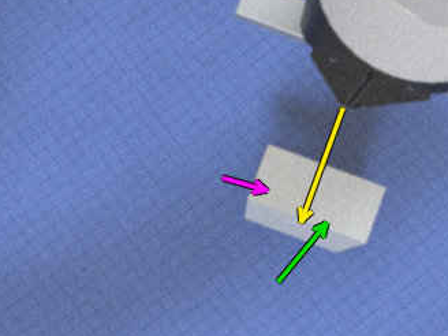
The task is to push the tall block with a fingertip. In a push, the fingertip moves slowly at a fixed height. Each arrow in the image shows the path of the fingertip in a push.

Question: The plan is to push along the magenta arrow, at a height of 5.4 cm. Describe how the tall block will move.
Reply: It slides along with almost no turn.
